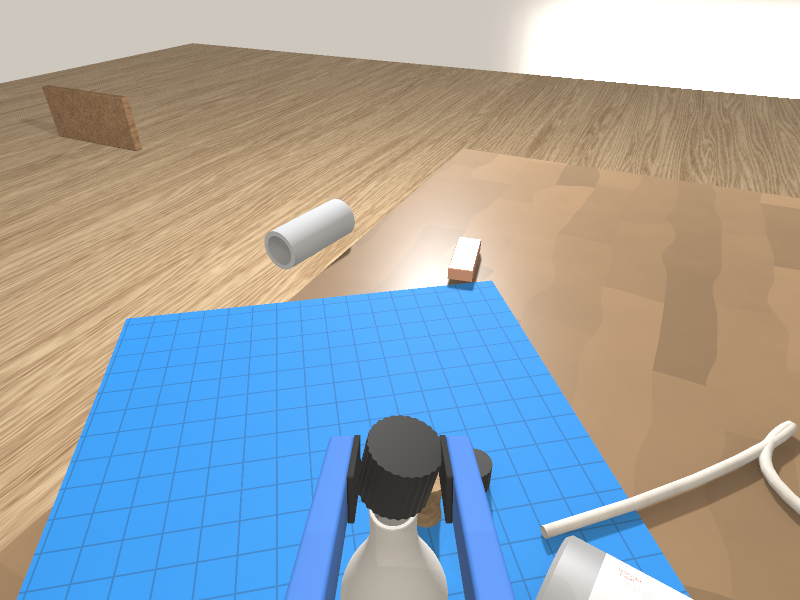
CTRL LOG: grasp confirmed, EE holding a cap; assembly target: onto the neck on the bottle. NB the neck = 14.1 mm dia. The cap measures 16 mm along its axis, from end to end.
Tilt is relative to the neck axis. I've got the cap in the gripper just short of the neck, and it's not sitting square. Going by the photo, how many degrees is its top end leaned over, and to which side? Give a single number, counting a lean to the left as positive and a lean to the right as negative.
-11.4°

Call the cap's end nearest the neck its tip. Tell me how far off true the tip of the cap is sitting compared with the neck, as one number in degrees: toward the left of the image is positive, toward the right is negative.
11.4°

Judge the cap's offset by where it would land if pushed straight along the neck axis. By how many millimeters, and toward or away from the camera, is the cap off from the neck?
7.5 mm toward the camera.
